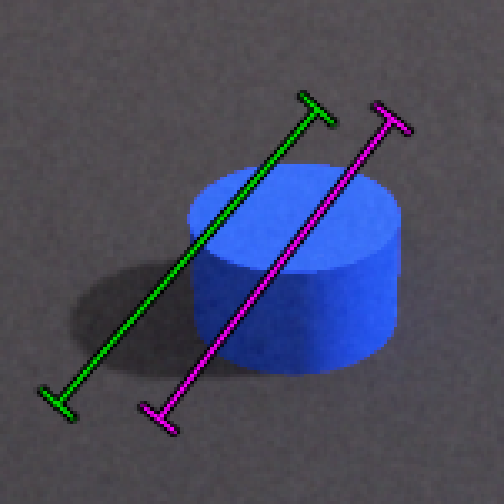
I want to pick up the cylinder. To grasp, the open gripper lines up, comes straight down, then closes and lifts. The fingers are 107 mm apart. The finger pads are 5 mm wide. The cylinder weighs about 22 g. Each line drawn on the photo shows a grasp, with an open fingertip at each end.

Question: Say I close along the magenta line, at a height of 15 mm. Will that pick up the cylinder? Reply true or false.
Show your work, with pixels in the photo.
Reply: Open fingertips: [158, 419] and [392, 119]
Way in: clear.
The fingers overlap it by 7 mm from their tips.
Width at the pads: 37 mm
Once gripped, the pads press on it head-on.
Weight: about 22 g
Center of mass: [295, 264], 1 mm horizontally from the middle of where it's gripped
The pads can hold that.
Answer: true
